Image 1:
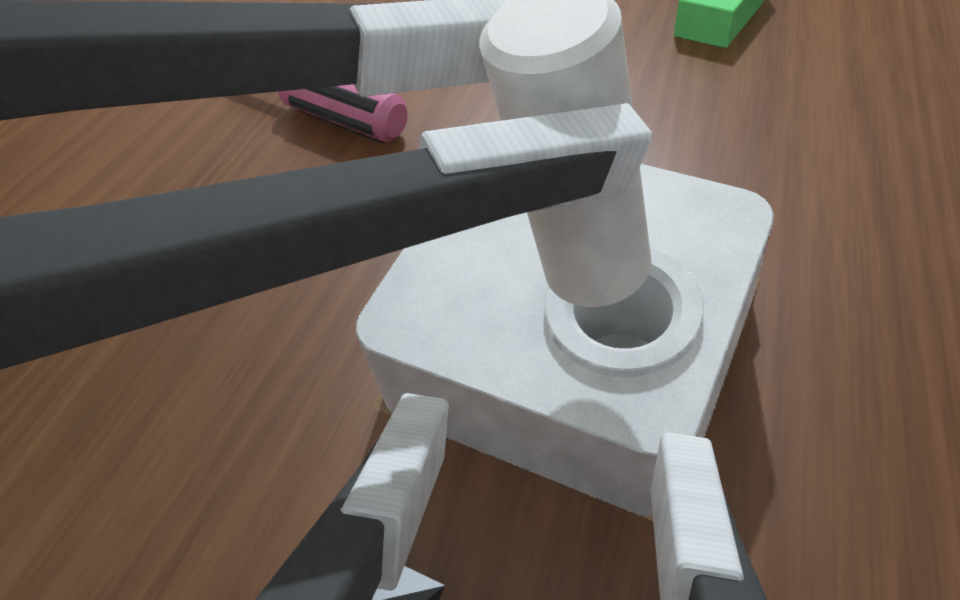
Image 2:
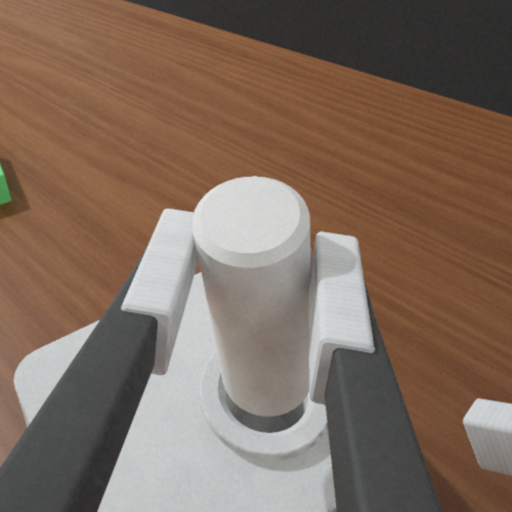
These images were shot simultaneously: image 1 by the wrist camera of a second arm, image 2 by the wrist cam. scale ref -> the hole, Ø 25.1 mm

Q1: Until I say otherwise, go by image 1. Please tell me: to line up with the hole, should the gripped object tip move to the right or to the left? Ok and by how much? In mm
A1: right, 6.2 mm

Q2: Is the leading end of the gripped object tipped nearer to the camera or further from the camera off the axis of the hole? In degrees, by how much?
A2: nearer, 1°

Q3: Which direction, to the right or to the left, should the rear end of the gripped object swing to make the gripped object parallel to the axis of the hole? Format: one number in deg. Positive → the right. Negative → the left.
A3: 8

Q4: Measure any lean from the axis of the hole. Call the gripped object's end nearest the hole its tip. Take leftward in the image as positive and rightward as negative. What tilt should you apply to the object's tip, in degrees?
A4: 8°

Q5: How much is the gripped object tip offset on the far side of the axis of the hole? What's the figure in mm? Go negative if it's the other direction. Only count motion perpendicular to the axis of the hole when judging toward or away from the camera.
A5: -3.8

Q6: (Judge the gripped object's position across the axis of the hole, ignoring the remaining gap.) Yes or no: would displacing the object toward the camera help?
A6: No
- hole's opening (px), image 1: [623, 302]
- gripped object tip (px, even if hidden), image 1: [598, 269]
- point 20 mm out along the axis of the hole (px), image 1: [625, 252]
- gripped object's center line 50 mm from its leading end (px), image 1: [563, 99]
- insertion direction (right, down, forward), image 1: [0.11, 0.60, 0.79]
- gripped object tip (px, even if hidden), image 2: [267, 375]
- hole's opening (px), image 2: [266, 388]
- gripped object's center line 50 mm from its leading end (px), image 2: [255, 263]
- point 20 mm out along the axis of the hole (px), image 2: [269, 347]
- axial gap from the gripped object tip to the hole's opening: 18.0 mm
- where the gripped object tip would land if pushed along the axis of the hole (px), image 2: [264, 411]
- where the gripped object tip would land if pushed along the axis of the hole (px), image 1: [597, 314]

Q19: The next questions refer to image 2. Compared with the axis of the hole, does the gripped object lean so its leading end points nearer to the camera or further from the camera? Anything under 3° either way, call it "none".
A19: further

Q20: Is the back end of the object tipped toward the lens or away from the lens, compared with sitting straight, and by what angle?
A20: Toward the lens, 6°

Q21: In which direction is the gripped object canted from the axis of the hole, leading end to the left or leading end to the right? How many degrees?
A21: right, 5°

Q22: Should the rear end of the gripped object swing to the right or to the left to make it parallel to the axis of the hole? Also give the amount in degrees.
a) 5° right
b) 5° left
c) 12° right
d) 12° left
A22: a
